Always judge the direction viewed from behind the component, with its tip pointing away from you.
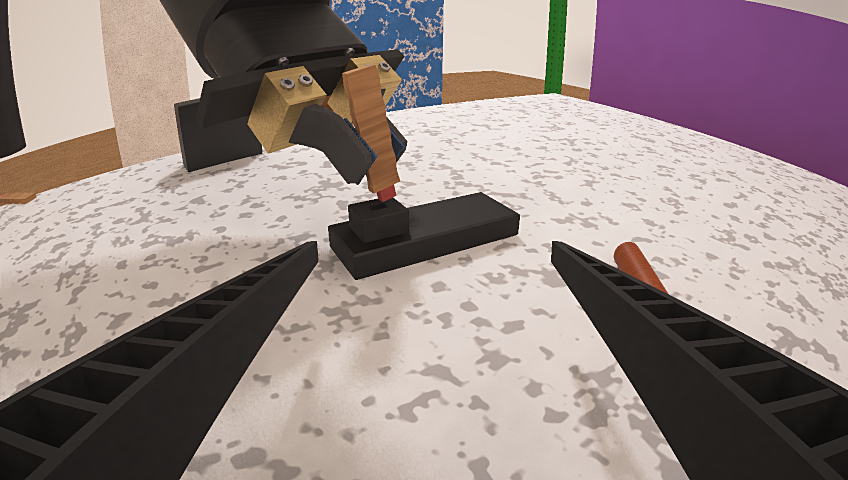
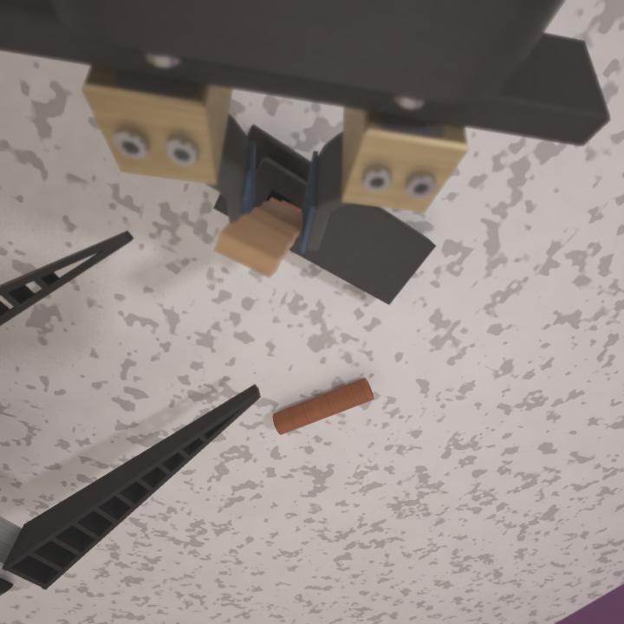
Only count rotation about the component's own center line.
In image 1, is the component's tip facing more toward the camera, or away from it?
Away
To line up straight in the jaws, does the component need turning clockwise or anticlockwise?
Anticlockwise
